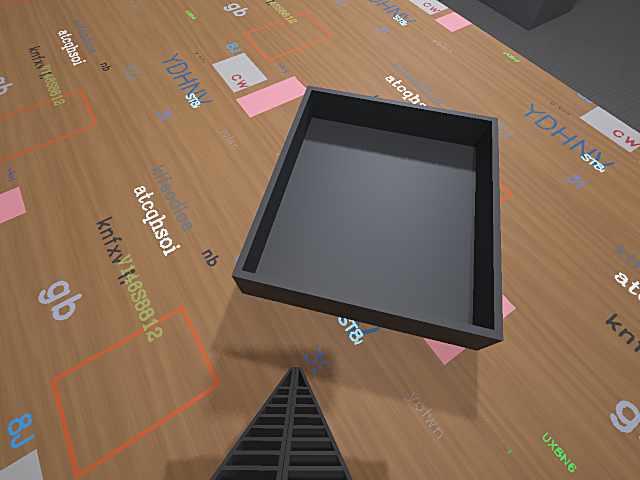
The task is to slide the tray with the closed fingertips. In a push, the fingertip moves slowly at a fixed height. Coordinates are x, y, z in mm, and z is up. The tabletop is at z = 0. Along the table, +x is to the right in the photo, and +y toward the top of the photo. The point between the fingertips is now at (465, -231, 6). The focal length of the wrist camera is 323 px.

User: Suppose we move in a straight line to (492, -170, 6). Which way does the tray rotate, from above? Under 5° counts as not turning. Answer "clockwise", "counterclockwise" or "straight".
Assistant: straight
